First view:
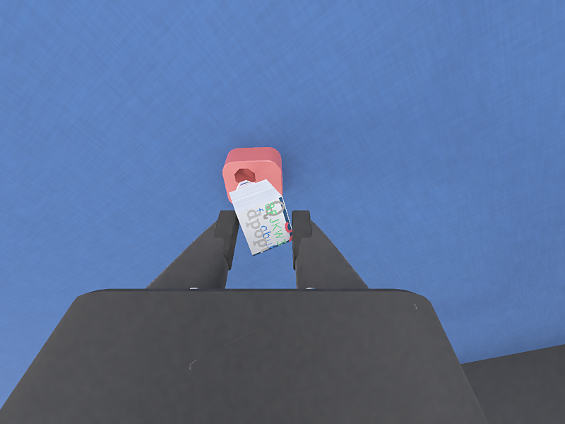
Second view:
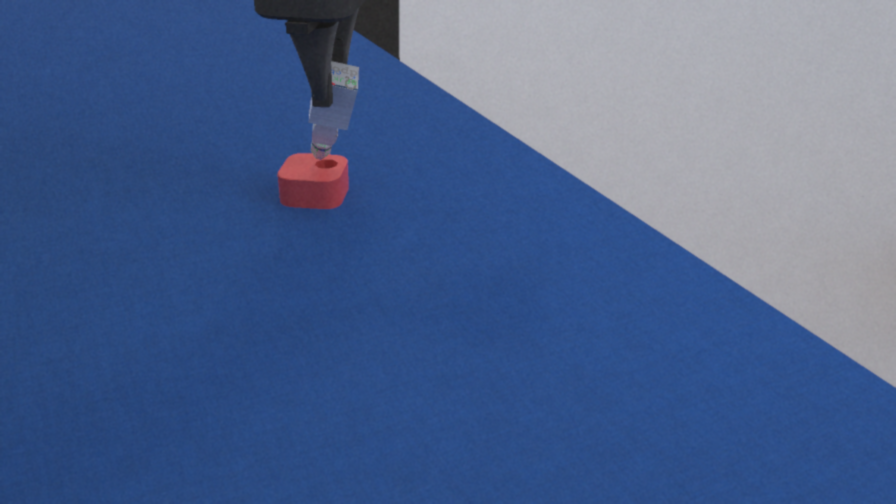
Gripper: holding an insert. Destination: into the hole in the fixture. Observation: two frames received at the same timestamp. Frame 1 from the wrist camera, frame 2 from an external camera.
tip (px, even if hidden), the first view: (244, 187)
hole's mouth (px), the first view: (245, 177)
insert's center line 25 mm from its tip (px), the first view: (251, 198)
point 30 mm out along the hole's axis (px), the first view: (239, 205)
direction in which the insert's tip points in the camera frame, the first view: [-0.29, -0.36, 0.89]
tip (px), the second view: (319, 155)
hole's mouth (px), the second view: (326, 163)
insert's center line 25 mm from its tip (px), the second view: (325, 127)
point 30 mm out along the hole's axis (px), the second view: (323, 119)
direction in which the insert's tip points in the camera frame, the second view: [-0.29, 0.61, 0.74]
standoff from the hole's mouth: 5.1 mm
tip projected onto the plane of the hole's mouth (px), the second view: (319, 163)
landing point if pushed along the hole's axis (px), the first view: (245, 182)

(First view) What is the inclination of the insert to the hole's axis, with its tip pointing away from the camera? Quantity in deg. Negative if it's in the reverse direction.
22.2

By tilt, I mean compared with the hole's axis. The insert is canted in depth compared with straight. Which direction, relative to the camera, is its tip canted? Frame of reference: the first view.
Away from the camera

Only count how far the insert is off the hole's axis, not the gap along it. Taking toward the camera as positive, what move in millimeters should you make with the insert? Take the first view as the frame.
4.4 mm
